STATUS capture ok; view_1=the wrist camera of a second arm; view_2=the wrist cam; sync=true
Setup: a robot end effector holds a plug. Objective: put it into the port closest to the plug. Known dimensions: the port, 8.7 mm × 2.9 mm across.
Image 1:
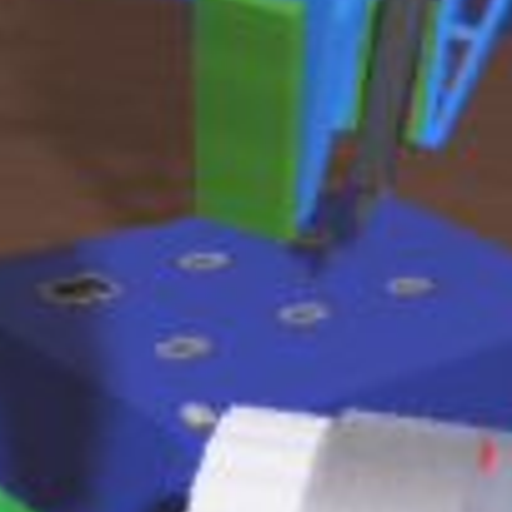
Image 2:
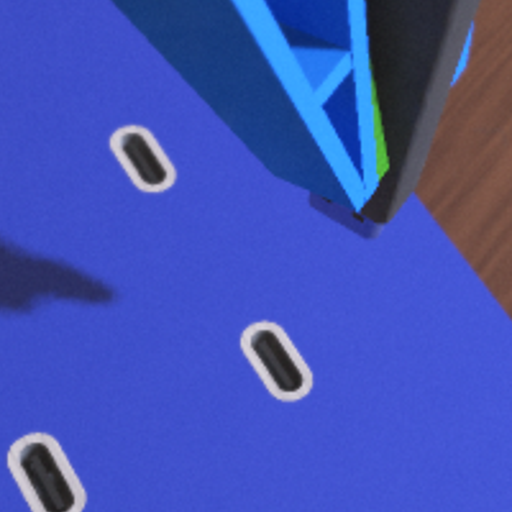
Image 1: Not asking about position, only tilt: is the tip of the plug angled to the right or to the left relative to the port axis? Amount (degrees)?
Right, 1 degree
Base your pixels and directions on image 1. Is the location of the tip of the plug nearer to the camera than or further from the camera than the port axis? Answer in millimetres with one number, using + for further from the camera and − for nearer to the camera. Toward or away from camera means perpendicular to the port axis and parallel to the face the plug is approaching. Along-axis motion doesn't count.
-3.8
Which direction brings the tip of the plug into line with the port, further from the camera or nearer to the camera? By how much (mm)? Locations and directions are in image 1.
Further, 3.8 mm
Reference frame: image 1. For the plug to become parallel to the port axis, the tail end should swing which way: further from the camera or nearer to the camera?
Further
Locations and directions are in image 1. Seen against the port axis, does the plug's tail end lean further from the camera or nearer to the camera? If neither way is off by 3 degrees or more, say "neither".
Nearer
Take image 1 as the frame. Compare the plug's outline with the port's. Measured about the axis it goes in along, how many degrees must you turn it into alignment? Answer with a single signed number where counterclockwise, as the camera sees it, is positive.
-27 degrees
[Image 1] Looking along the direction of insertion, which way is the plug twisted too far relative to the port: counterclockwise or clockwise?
counterclockwise
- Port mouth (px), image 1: [304, 313]
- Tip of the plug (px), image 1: [362, 214]
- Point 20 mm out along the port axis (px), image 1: [327, 214]
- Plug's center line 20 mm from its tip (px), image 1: [384, 112]
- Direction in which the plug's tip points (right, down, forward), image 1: [-0.18, 0.79, 0.59]
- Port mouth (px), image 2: [276, 360]
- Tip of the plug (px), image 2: [344, 215]
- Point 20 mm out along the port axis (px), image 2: [281, 263]
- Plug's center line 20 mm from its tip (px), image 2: [375, 101]
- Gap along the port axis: 22.9 mm
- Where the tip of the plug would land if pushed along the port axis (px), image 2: [331, 329]
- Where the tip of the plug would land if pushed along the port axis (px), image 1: [334, 329]
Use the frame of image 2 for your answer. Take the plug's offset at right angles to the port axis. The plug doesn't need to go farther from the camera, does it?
No, it doesn't.
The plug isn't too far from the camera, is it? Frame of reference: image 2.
Yes, it is.
